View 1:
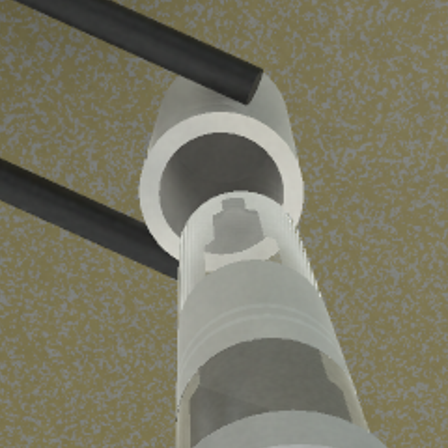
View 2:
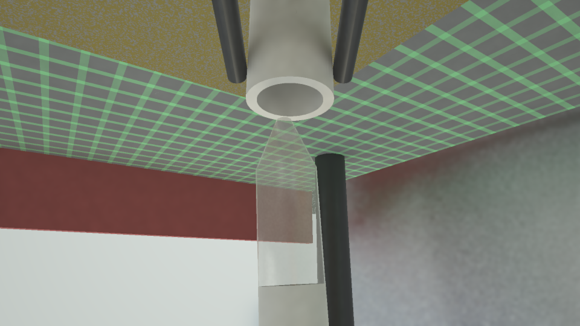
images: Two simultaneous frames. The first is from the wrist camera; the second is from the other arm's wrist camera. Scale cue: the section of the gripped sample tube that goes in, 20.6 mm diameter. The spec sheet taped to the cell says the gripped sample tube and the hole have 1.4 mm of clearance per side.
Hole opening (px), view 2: (289, 101)
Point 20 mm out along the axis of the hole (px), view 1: (220, 228)
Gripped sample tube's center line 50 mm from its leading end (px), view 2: (290, 267)
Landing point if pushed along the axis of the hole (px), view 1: (235, 212)
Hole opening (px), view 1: (221, 195)
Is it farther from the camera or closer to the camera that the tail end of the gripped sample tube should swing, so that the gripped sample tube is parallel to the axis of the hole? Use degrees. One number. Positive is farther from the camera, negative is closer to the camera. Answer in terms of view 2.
-1
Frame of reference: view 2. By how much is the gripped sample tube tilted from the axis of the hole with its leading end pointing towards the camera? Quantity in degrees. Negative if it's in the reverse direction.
1
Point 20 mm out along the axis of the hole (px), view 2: (289, 154)
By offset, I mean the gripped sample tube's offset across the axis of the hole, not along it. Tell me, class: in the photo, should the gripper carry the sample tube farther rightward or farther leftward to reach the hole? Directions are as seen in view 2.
It should carry it farther rightward.
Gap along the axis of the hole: 5.6 mm
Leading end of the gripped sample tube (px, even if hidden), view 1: (235, 221)
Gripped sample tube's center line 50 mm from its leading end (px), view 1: (251, 318)
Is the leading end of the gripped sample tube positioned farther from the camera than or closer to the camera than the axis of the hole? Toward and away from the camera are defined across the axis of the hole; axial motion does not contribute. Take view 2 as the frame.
Farther
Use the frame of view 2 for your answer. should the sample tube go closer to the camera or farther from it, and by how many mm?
closer to the camera, 3.7 mm
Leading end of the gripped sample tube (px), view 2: (283, 120)
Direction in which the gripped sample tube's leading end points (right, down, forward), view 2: [-0.05, -0.95, 0.31]
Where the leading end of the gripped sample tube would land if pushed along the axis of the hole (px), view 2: (283, 106)
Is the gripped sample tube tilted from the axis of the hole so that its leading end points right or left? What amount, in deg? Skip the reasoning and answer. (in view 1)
Left, 2°
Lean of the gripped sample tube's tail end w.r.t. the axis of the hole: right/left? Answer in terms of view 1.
Right
